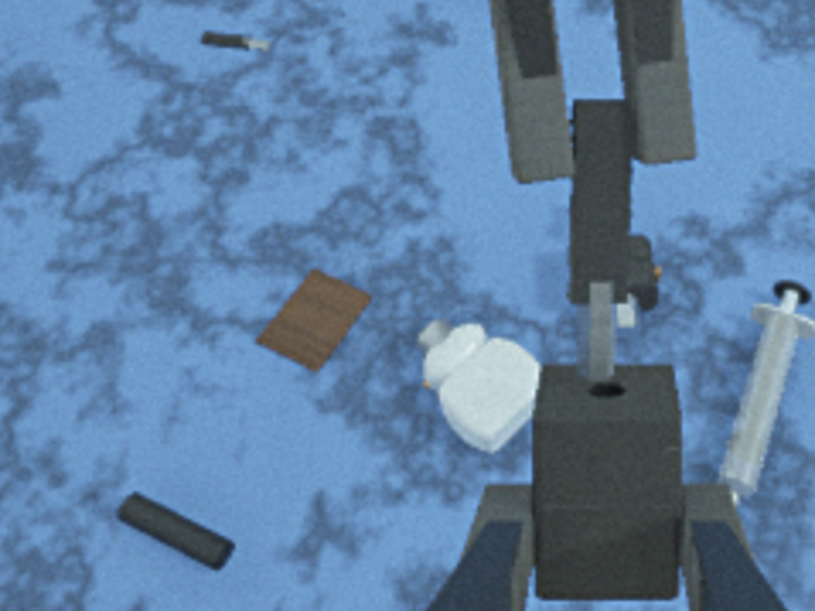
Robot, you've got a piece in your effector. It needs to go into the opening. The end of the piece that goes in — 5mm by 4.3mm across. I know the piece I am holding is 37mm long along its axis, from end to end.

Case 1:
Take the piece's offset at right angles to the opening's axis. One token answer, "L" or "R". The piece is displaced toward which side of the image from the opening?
L
